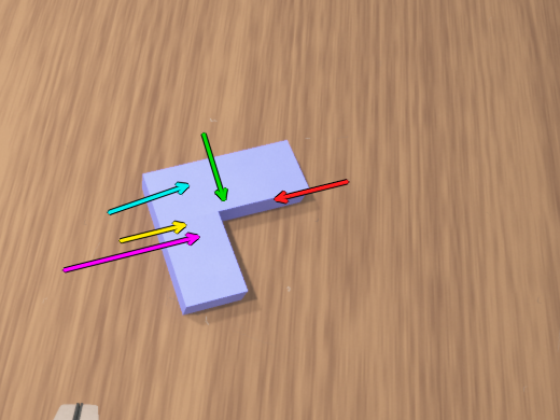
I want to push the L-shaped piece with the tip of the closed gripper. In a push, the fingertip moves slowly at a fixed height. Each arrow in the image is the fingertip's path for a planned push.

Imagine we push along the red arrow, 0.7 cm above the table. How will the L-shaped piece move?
It slides along with almost no turn.
